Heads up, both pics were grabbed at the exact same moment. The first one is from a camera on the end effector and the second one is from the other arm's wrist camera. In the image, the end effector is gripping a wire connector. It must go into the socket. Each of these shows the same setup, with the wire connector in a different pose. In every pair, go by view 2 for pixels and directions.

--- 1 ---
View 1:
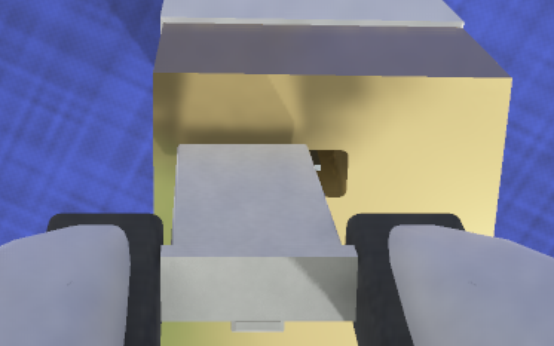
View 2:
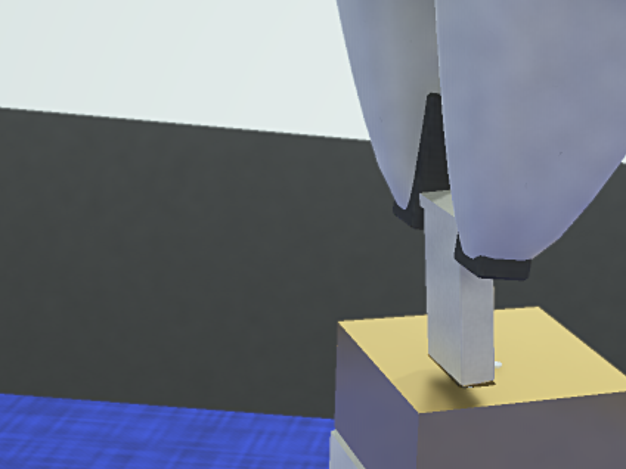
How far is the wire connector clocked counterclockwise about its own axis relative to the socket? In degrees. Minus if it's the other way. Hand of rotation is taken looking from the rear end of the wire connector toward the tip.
1

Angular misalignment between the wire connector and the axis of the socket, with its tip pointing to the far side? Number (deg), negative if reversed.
1

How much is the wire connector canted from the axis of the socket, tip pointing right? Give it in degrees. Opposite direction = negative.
4
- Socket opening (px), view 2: (461, 369)
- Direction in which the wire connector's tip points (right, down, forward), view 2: [-0.03, 0.95, 0.32]

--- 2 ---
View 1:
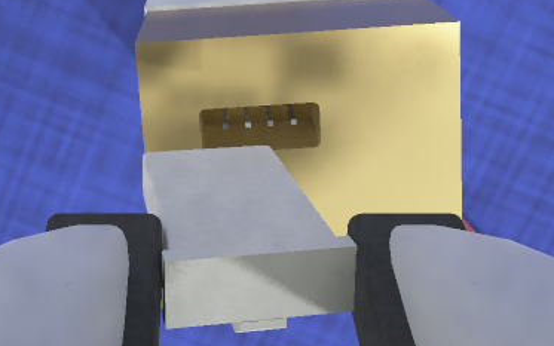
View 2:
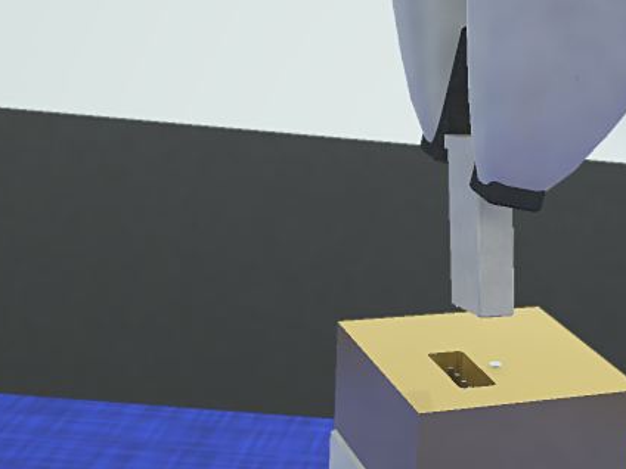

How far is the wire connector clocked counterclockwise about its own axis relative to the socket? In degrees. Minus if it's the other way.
-4

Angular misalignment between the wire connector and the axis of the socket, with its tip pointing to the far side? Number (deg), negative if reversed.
-10

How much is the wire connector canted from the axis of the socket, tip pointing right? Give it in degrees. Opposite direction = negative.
5
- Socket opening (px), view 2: (461, 369)
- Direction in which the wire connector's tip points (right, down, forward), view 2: [0.00, 0.99, 0.15]

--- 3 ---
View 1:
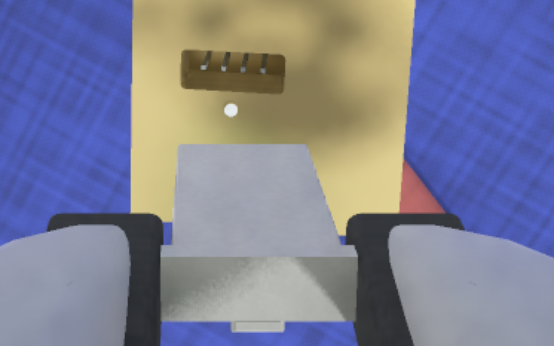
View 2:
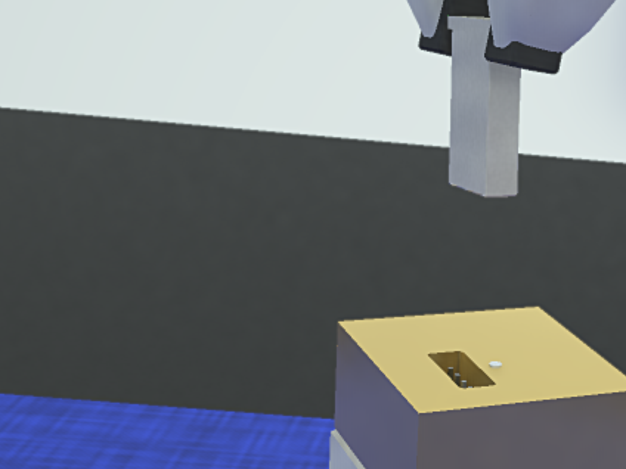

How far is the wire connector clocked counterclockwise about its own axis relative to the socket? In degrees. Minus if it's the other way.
1

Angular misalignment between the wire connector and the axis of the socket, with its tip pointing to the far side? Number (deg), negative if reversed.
-6

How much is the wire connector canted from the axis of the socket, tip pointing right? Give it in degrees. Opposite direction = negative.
2
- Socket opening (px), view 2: (461, 369)
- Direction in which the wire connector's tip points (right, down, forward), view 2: [-0.05, 0.98, 0.20]

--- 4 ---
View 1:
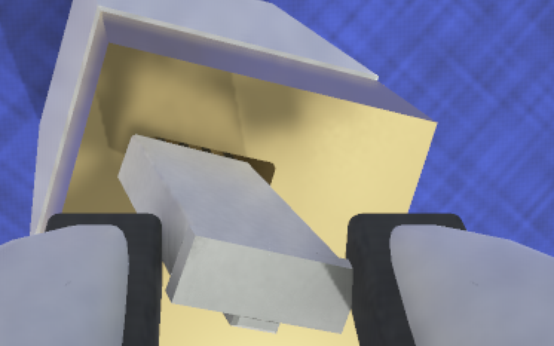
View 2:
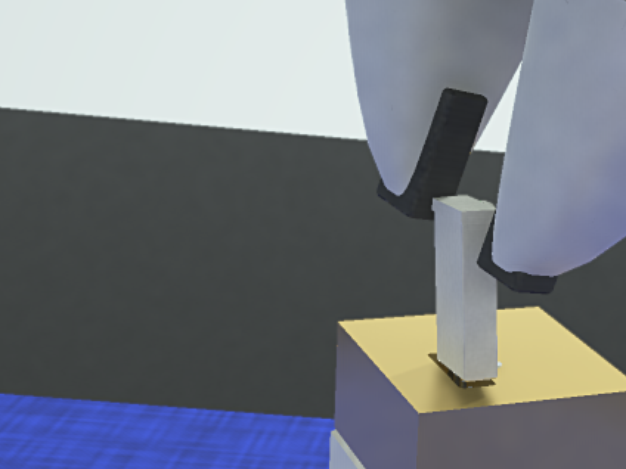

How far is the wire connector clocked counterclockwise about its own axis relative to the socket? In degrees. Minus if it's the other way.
-4

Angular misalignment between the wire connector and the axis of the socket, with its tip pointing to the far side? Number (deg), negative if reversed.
-7

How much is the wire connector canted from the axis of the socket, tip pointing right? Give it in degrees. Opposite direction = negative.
4
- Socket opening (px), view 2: (461, 369)
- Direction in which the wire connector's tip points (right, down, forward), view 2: [-0.01, 0.98, 0.20]

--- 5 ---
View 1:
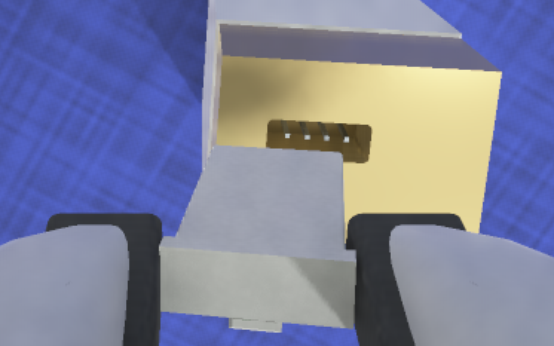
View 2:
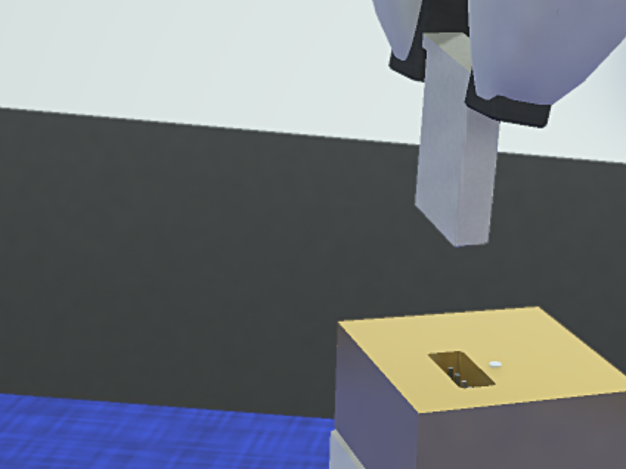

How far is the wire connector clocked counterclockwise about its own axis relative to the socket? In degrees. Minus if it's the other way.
3

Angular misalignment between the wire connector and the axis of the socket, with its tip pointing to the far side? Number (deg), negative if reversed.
9

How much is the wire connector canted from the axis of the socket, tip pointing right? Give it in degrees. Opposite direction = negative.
-2
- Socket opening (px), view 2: (461, 369)
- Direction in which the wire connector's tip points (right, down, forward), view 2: [-0.15, 0.88, 0.45]
